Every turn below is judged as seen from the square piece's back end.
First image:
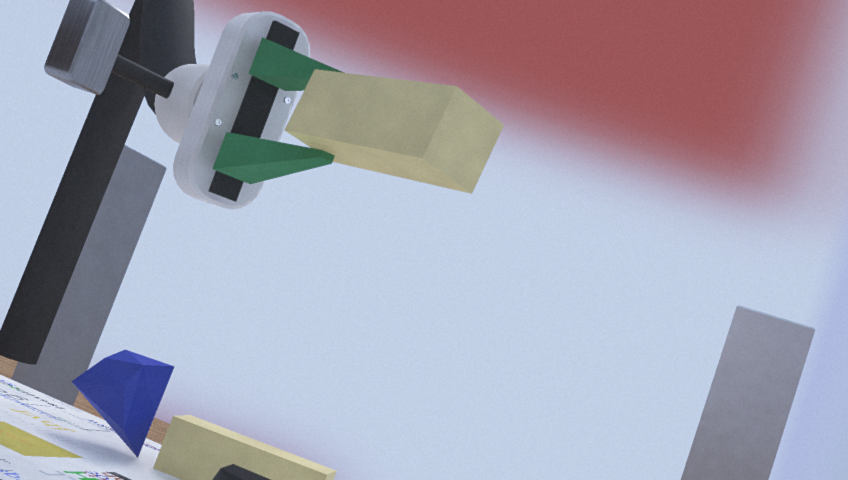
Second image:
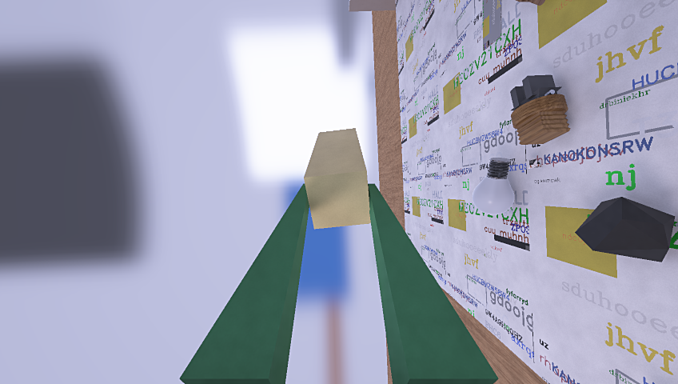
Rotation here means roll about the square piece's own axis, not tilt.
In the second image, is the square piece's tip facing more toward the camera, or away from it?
Away
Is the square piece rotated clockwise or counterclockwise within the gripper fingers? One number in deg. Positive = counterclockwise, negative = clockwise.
7.0
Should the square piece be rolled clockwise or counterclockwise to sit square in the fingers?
Clockwise
